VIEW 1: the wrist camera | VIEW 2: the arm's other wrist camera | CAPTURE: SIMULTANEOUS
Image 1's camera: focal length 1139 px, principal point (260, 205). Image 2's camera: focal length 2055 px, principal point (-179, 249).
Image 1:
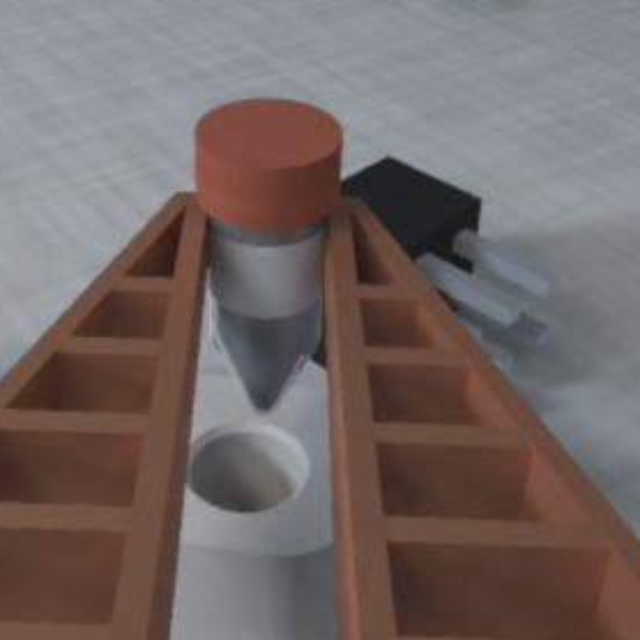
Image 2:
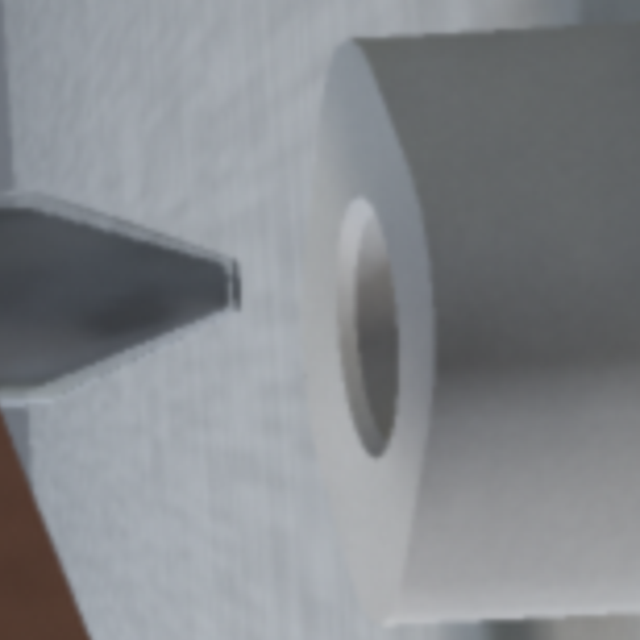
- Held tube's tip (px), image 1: (263, 407)
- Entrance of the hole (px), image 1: (246, 465)
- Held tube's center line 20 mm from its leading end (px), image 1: (265, 293)
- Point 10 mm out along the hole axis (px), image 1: (246, 412)
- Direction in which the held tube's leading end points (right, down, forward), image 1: [-0.01, 0.85, 0.53]
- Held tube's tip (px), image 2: (236, 285)
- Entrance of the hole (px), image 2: (365, 327)
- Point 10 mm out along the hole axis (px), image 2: (223, 335)
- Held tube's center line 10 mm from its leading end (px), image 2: (95, 293)
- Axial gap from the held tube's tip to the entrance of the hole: 9 mm
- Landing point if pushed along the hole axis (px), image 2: (359, 278)
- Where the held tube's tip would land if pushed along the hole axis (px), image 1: (263, 452)

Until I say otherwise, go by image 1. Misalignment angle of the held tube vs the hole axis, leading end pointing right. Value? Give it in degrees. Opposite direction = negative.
0.0

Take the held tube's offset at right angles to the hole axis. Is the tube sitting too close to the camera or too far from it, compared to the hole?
Too far

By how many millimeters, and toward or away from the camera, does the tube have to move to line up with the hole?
3 mm toward the camera.
